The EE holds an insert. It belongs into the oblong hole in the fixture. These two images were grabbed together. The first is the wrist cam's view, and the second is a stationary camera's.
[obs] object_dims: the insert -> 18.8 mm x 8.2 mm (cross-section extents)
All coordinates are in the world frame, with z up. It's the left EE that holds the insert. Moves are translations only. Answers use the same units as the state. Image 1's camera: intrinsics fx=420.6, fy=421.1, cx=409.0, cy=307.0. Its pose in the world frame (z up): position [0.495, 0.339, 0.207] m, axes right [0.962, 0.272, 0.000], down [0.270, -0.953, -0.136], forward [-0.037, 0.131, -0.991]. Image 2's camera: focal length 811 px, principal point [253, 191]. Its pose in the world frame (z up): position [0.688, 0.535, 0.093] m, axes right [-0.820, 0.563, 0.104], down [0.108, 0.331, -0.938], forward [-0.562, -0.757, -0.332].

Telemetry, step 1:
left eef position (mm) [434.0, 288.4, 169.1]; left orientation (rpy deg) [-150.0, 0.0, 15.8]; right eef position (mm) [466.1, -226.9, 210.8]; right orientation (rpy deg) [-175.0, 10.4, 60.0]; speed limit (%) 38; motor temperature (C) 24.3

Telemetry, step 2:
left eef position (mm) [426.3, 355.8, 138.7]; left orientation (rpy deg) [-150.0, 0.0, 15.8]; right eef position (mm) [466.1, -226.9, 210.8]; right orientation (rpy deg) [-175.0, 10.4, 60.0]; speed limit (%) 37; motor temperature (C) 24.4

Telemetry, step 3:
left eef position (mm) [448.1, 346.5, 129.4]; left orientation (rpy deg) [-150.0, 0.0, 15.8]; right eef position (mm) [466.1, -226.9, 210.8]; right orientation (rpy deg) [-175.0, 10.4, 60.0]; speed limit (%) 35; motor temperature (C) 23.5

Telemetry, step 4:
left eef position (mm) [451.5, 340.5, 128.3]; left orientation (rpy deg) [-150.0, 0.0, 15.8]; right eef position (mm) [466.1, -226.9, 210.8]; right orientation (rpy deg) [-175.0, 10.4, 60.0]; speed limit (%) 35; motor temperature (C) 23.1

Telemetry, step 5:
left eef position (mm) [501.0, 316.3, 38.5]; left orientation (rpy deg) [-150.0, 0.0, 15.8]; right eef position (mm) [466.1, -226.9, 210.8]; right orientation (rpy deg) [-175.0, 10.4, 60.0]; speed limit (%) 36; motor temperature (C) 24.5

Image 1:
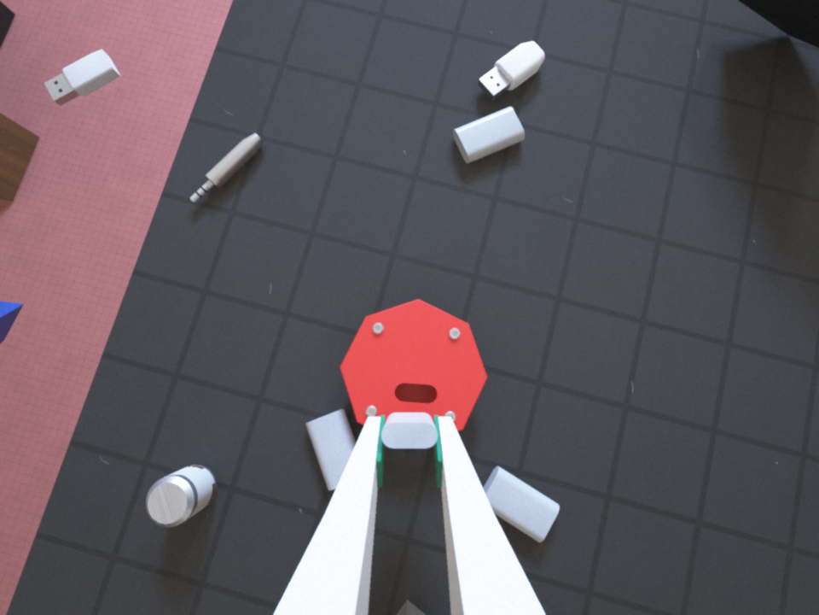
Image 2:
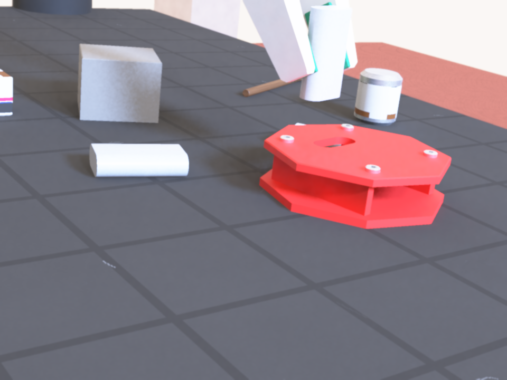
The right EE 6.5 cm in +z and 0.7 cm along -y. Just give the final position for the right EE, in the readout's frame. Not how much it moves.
[466.1, -233.9, 275.8]
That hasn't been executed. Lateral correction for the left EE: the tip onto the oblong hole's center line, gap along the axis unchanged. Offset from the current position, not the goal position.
[-0.2, 11.1, 0.0]
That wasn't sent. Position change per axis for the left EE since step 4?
[49.5, -24.2, -89.8]
